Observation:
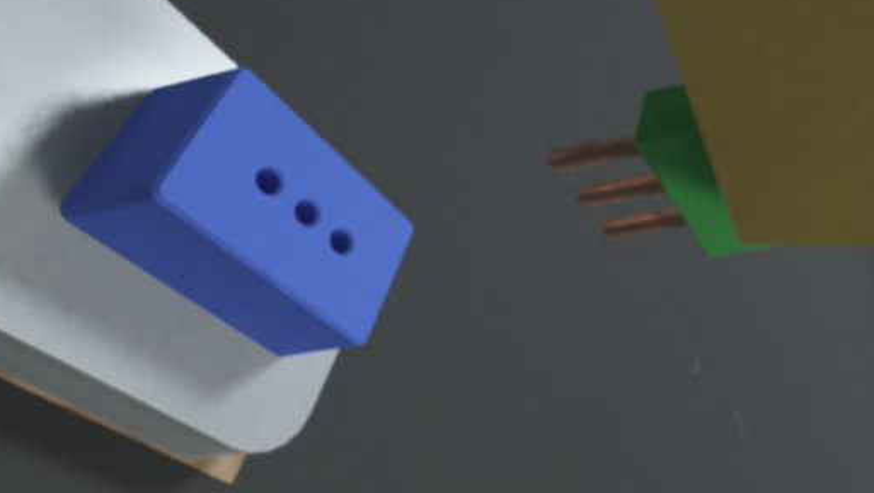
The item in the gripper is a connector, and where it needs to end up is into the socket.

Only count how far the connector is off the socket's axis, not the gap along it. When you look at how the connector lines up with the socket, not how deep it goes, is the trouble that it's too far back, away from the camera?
No

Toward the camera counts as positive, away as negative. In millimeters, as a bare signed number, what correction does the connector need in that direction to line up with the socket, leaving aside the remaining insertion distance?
-1.8

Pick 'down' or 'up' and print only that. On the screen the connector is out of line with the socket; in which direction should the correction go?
up

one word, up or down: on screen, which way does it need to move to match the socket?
up
